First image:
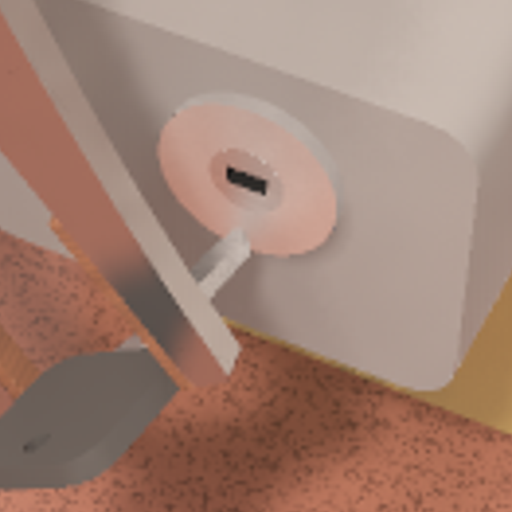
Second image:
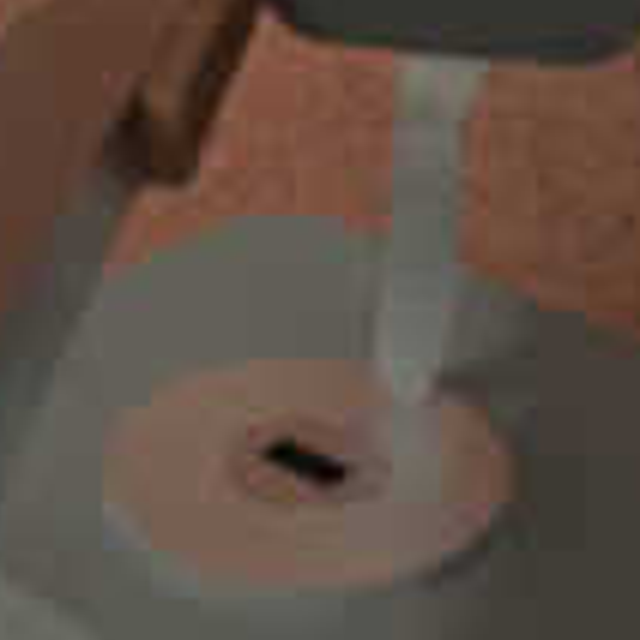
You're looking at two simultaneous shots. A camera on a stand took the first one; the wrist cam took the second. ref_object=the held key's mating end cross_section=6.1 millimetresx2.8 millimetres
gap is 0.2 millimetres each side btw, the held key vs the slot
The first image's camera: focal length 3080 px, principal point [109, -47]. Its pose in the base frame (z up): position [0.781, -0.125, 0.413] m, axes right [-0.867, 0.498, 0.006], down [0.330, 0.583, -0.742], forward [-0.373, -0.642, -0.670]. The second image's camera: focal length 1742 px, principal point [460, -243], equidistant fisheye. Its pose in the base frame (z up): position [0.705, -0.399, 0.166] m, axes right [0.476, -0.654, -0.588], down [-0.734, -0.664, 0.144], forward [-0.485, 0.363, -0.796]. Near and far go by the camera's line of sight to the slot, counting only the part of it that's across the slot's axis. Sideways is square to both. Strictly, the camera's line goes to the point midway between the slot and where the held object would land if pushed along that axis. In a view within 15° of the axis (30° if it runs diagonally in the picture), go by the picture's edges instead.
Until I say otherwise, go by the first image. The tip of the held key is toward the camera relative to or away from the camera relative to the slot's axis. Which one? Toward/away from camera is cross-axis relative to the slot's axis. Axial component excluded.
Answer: Away
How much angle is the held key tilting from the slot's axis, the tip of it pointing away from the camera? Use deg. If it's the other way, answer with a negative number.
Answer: 1
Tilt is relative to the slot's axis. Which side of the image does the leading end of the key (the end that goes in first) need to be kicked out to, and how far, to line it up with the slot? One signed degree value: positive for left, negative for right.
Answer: 7°
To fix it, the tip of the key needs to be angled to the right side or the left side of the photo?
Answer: It needs to be angled to the left side.
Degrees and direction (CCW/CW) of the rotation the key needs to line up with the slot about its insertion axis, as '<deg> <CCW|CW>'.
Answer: 36 CW
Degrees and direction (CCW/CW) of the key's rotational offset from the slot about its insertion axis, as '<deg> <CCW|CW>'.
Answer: 36 CCW
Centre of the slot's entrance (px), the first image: [246, 180]
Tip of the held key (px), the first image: [241, 236]
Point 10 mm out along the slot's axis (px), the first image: [216, 225]
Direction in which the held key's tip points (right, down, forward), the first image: [0.55, -0.51, 0.66]
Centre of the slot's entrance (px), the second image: [307, 463]
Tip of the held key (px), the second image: [410, 394]
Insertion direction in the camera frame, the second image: [-0.04, 0.98, 0.21]
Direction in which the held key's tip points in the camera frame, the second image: [-0.10, 0.94, 0.32]
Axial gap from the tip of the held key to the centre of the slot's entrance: 0.4 mm
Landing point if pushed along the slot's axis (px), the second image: [410, 397]
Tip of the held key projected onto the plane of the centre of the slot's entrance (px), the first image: [242, 235]
